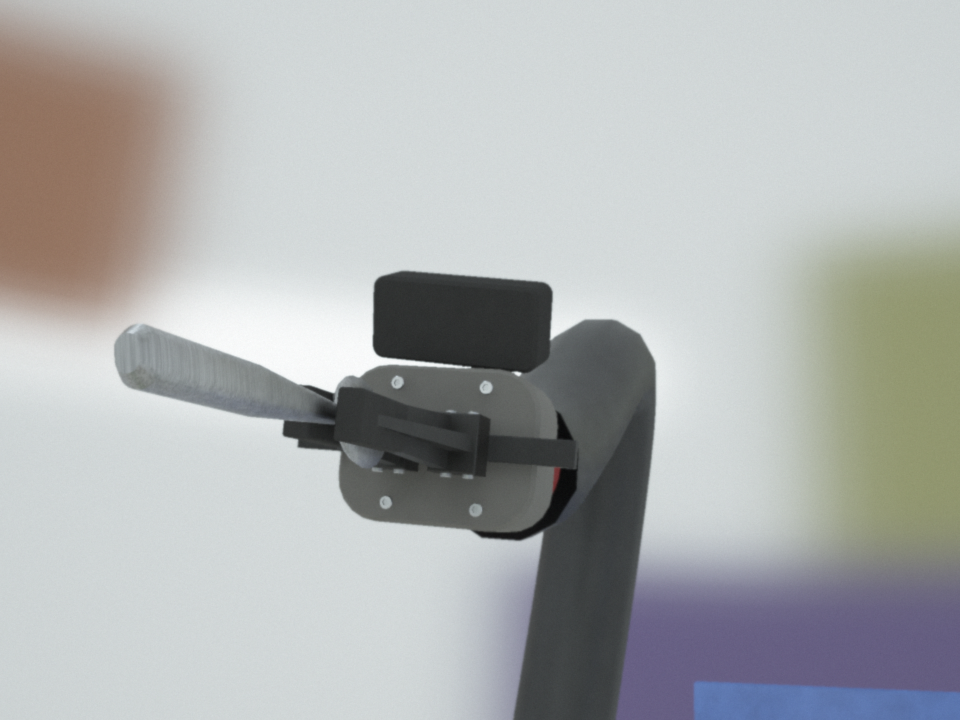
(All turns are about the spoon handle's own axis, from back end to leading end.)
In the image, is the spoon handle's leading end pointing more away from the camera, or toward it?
Toward
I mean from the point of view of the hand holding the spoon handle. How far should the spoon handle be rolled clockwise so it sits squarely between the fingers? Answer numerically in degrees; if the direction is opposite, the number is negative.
-12
